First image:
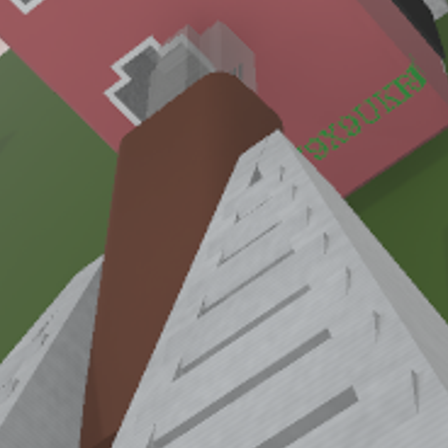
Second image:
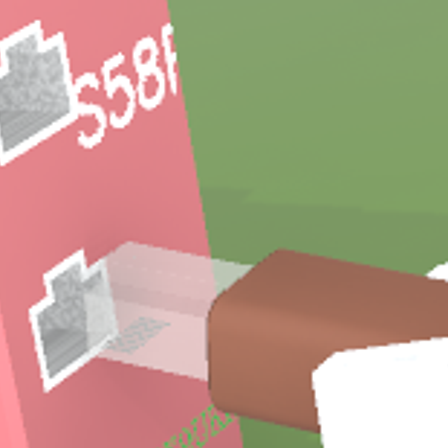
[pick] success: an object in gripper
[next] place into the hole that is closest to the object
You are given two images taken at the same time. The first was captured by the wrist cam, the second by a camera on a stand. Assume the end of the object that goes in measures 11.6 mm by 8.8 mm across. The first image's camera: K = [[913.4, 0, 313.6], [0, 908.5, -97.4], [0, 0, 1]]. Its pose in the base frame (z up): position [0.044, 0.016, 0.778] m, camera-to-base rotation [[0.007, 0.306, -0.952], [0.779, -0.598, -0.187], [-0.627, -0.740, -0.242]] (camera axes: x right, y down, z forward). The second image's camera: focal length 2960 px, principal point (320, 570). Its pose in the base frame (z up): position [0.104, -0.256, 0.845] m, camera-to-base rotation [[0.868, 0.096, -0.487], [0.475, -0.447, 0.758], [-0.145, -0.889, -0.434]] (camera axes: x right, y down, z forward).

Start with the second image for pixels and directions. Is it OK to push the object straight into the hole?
No. Tilt the object's back end 7° toward the top of the picture and 4° nearer to the camera, pivoting on its leading end. Move the object 2 mm toward the bottom of the picture and 6 mm nearer to the camera. Then guide it straight in.
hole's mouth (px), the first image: (164, 86)
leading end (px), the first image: (202, 61)
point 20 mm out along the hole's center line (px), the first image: (137, 177)
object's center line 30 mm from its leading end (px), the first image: (200, 232)
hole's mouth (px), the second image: (75, 323)
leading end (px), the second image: (115, 301)
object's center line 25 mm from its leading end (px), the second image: (337, 347)
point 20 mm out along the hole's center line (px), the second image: (249, 335)
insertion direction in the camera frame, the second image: [-0.87, -0.10, 0.49]
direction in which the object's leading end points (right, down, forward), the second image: [-0.89, -0.21, 0.41]
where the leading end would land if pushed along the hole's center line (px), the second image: (109, 300)
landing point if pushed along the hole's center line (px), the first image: (202, 59)
